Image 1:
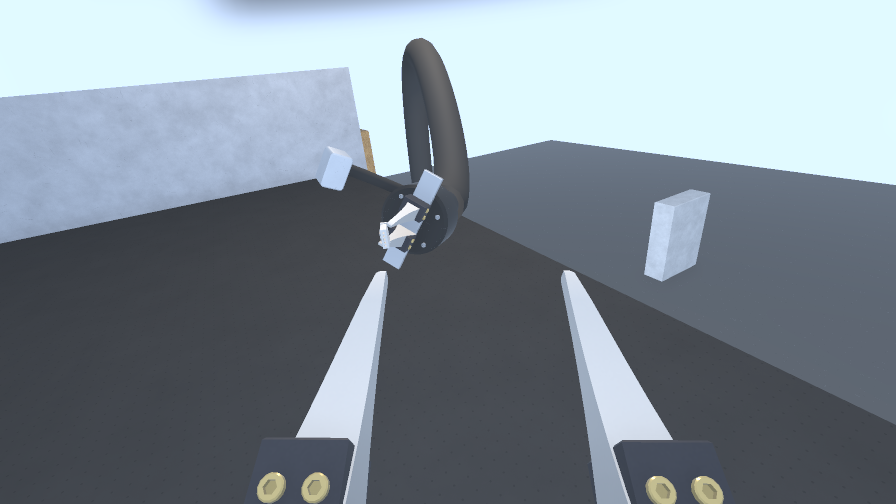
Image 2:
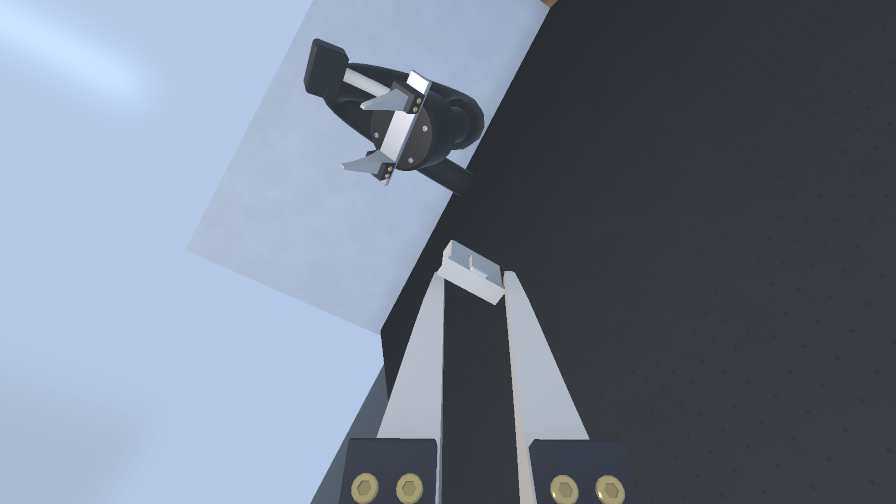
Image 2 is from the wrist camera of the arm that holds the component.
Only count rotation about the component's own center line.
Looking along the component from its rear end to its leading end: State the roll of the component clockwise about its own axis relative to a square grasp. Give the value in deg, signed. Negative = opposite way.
32
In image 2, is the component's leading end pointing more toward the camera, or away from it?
away
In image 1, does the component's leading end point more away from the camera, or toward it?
toward
